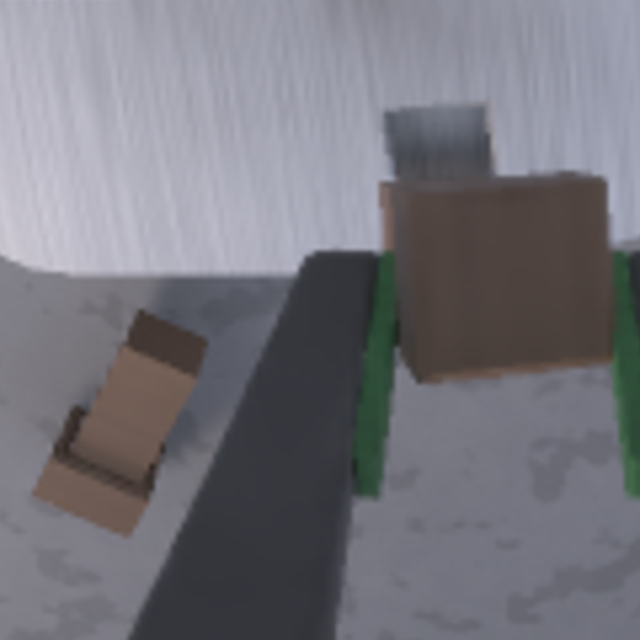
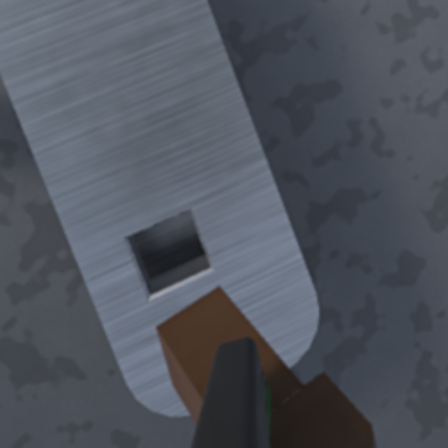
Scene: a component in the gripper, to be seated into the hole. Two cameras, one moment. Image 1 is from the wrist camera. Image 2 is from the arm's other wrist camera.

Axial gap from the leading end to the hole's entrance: 27.0 mm
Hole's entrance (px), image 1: (441,153)
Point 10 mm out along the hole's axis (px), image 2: (172,285)
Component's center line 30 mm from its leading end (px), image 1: (505,276)

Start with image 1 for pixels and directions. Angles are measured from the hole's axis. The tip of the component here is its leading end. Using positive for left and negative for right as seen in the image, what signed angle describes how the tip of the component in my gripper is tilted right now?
9.6°

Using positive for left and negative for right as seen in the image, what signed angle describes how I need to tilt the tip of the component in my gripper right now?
-9.6°
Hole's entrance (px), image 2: (169,254)
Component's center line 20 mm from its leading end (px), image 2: (267,434)
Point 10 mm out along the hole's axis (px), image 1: (444,188)

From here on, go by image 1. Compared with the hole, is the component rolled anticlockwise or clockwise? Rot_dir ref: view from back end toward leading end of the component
Clockwise

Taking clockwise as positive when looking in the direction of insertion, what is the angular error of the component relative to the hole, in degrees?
4.9°

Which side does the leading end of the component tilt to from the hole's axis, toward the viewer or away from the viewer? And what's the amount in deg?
Away, 19.5 deg

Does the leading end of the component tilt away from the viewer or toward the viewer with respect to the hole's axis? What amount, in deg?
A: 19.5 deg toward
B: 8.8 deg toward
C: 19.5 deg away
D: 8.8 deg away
C

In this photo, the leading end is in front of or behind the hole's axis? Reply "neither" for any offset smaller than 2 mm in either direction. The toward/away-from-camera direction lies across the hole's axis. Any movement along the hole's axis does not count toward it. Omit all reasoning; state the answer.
In front

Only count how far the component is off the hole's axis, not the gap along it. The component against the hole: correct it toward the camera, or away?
away
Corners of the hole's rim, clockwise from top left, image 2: (127,239), (189,212), (211,269), (150,297)
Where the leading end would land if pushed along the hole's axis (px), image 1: (429,129)
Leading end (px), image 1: (435,229)
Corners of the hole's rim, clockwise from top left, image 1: (384,113), (487,104), (497,192), (396,201)
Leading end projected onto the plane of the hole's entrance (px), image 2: (184,241)
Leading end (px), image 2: (196,335)
